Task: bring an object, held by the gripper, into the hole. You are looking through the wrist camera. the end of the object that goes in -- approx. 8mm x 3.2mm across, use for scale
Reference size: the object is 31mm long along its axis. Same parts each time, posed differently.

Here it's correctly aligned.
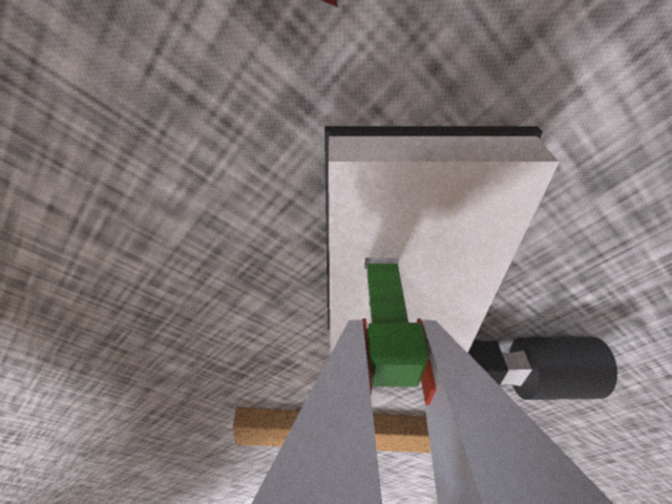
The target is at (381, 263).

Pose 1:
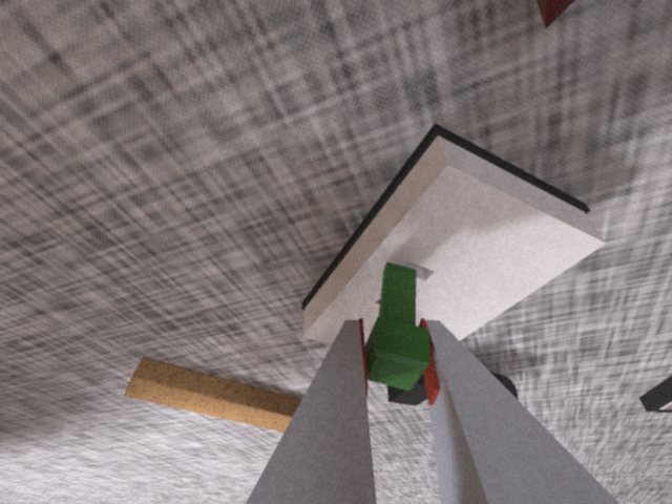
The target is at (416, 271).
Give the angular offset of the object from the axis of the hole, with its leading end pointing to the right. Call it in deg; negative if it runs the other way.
7
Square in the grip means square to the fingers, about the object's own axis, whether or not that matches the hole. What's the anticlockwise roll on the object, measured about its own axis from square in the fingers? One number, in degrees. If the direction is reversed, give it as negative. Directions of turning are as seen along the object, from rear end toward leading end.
-10
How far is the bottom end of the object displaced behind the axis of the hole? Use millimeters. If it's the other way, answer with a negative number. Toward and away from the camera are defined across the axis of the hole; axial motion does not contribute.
-2.9
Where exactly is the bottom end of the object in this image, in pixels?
(399, 269)
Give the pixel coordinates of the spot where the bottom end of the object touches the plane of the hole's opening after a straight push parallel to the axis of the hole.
(399, 266)
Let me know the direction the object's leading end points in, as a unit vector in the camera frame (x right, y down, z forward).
[0.18, -0.67, 0.72]

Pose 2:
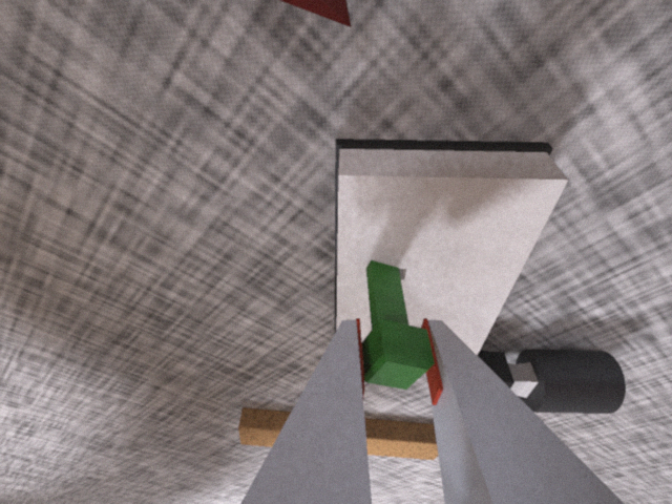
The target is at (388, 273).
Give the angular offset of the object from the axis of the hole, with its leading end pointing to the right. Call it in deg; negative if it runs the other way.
-2
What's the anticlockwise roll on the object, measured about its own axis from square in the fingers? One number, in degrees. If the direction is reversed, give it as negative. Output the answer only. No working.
-20
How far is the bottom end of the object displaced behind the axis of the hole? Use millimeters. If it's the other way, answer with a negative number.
-3.1
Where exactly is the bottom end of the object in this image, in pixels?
(382, 267)
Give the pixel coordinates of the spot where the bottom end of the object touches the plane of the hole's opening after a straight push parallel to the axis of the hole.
(382, 266)
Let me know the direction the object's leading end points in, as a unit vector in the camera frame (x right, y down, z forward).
[0.00, -0.70, 0.72]

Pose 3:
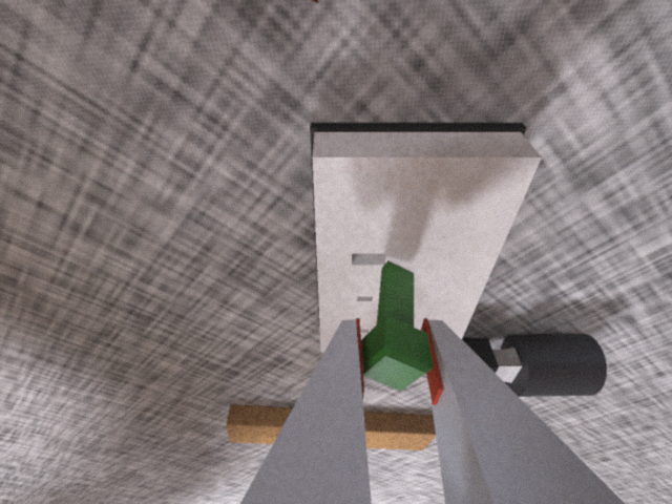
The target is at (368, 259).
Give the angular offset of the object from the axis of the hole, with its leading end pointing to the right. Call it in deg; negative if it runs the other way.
9
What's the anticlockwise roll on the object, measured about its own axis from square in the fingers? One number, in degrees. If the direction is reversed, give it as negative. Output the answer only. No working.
-26
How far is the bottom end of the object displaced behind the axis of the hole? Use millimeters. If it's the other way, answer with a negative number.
2.6
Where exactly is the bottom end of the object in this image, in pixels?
(397, 269)
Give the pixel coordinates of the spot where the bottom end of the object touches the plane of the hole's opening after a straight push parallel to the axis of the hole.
(396, 262)
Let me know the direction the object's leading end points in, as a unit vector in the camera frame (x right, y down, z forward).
[0.16, -0.66, 0.73]
